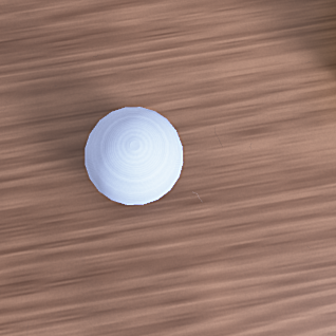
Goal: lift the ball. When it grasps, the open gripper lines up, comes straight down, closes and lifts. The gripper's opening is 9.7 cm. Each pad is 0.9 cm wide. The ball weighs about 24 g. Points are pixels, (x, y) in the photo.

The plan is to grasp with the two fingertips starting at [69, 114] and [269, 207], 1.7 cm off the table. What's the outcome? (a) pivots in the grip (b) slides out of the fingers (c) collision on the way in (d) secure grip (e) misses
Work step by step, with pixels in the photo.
Way in: clear.
The fingers overlap it by 2.5 cm from their tips.
Width at the pads: 4.1 cm
Once gripped, the pads press on it about 10° from head-on.
Weight: about 24 g
Center of mass: [133, 156], 0.5 cm horizontally from the middle of where it's gripped
The pads can hold that.
Answer: d
